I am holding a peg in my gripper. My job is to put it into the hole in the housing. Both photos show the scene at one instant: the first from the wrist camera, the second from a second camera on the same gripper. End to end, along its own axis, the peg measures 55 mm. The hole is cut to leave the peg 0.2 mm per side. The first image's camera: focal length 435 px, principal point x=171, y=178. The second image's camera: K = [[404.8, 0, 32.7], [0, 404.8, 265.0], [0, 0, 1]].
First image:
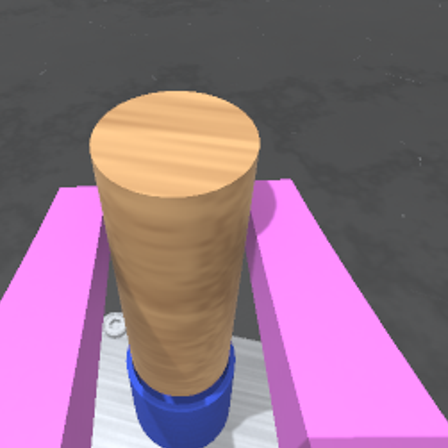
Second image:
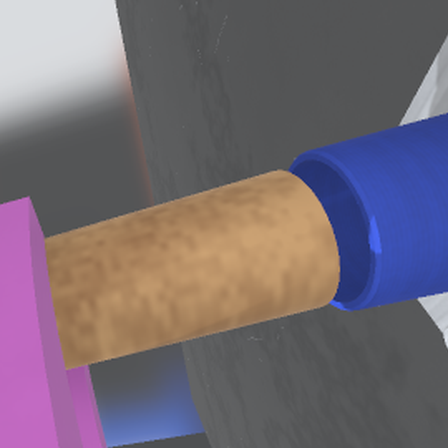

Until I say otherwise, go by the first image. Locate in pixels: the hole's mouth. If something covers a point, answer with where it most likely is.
x=180, y=354
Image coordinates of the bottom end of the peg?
x=179, y=345
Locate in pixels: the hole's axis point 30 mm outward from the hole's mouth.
x=177, y=265
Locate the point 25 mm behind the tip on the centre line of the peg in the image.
x=178, y=277
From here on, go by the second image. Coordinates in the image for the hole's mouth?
x=320, y=231
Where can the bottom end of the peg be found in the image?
x=292, y=239
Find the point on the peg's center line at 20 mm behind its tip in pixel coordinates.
x=155, y=276
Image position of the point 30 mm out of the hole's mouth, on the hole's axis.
x=114, y=280
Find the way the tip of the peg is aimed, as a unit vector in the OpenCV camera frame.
[0.95, -0.27, -0.14]
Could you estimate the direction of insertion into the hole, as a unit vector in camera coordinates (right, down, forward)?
[0.95, -0.24, -0.18]
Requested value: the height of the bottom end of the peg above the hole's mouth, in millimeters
3.9
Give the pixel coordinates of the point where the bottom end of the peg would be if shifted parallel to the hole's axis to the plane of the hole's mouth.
x=321, y=232
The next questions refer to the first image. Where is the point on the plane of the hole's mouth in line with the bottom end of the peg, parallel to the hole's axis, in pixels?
x=180, y=354
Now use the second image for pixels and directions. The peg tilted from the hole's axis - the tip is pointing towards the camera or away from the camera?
Away
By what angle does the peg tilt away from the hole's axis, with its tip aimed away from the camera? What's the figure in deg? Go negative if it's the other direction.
3
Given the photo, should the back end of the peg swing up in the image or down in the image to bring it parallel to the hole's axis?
Up
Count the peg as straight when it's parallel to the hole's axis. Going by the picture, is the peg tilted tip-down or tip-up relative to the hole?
tip-up
